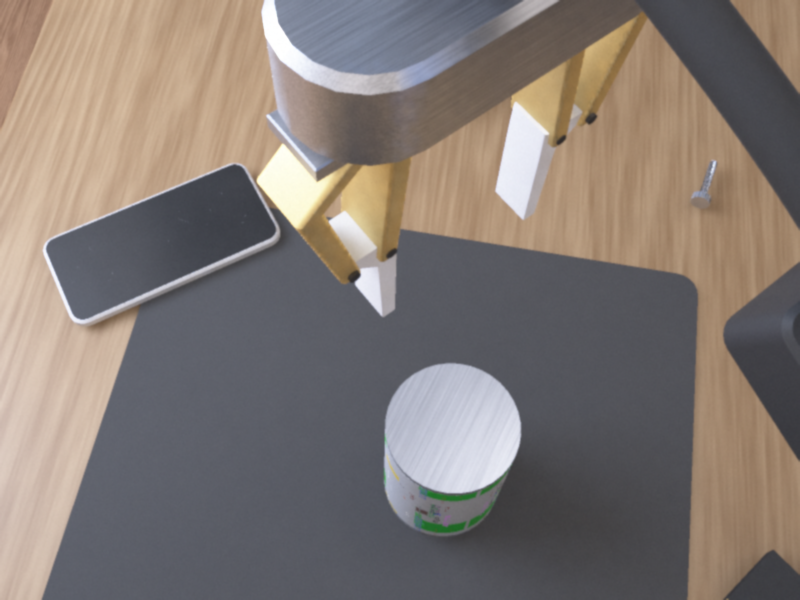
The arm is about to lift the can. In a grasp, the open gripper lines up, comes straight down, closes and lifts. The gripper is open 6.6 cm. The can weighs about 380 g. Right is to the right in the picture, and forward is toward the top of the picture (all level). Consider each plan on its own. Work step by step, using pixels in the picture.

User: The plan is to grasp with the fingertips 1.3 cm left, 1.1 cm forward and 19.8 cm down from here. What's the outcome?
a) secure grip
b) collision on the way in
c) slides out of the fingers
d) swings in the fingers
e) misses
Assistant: Open fingertips: (358, 427) and (445, 364)
Their height above the table: 7.2 cm
Way in: clear.
The fingers overlap it by 3.8 cm from their tips.
They meet a corner or a slope.
That's too steep for friction to hold.
Answer: c

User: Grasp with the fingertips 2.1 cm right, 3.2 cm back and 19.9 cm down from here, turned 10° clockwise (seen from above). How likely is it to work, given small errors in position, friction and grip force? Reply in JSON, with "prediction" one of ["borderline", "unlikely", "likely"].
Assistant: Open fingertips: (411, 492) and (510, 440)
Their height above the table: 7.1 cm
Way in: a finger hits the can at (419, 483).
Answer: {"prediction": "unlikely"}
